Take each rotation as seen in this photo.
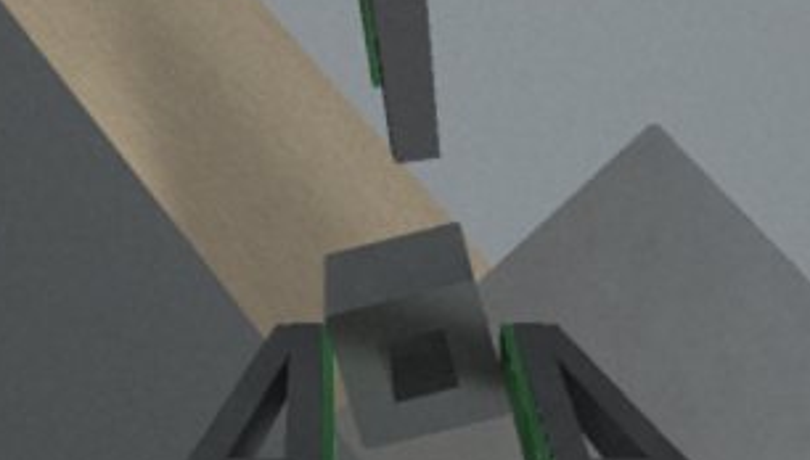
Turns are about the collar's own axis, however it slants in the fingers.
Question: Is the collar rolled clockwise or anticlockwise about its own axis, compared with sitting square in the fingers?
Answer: Anticlockwise
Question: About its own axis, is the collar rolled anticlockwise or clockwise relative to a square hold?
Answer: Anticlockwise
